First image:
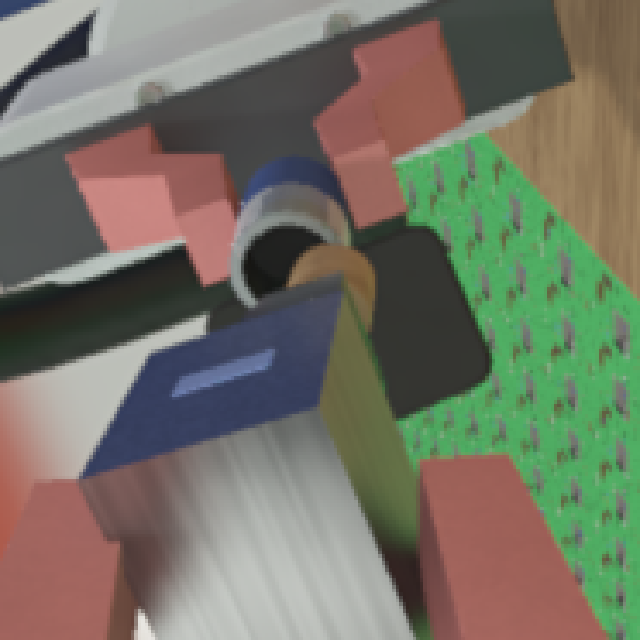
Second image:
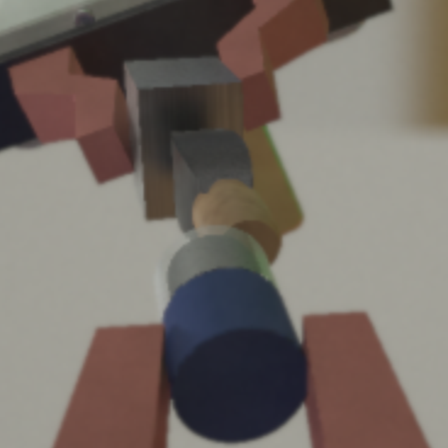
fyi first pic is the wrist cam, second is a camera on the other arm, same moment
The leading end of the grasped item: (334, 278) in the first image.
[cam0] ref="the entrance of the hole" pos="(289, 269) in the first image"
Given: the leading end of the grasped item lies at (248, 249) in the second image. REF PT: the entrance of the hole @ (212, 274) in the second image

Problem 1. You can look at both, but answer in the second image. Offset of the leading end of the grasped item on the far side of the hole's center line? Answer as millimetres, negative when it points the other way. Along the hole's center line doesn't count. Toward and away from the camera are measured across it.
-2

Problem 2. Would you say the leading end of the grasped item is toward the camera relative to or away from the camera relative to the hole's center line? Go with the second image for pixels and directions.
toward

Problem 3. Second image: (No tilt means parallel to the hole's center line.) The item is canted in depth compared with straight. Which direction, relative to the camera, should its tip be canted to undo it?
Away from the camera

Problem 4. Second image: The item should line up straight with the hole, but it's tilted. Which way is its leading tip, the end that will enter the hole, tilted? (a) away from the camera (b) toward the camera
b

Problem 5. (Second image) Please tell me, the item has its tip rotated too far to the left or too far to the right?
Too far to the right.

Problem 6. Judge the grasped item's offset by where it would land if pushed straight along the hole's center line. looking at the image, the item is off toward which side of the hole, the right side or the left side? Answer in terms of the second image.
the right side

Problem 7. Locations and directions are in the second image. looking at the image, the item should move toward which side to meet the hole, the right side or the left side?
the left side
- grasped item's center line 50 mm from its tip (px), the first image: (284, 486)
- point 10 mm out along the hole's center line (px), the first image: (285, 301)
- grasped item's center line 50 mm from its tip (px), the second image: (186, 139)
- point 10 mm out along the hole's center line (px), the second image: (202, 239)
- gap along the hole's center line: 0 mm
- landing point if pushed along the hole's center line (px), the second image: (249, 251)
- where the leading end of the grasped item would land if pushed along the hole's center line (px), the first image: (334, 277)

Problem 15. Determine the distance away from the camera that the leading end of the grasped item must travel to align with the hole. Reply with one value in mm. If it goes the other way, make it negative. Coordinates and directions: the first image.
-1

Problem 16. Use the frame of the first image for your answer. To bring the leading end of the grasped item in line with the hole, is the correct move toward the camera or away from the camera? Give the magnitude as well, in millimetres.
toward, 1 mm
